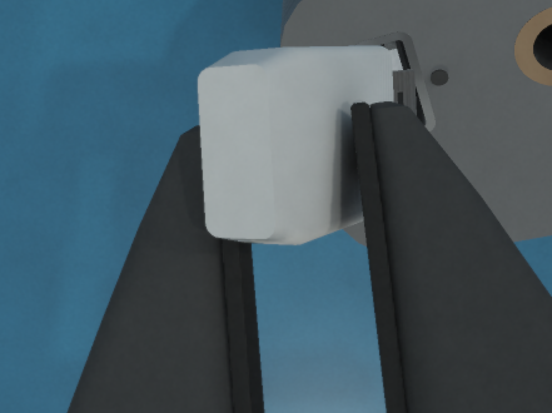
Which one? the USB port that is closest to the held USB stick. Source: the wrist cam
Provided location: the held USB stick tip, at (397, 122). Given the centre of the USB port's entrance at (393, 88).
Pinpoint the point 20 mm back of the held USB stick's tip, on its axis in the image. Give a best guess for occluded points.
(332, 134)

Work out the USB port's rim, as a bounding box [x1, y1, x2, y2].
[359, 38, 427, 134]

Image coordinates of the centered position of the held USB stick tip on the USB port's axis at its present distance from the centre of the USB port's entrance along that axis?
(399, 129)

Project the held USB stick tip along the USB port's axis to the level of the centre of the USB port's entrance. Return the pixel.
(391, 80)

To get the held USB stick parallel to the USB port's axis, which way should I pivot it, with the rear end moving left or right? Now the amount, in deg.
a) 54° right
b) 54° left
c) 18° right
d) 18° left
c

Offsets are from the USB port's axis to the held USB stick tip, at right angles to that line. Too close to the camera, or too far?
Too close.

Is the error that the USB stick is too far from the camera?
No

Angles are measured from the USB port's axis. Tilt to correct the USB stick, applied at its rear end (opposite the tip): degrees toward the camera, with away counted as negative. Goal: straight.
-28°

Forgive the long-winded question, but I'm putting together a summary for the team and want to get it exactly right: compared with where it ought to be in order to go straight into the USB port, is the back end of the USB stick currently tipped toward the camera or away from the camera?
Toward

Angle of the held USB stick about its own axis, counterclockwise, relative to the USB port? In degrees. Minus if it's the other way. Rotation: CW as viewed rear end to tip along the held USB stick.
-8

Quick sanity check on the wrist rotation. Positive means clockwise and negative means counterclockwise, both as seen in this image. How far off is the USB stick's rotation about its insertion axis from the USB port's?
8°

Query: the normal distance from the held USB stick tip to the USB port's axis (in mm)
1.0

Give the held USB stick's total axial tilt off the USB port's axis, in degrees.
33
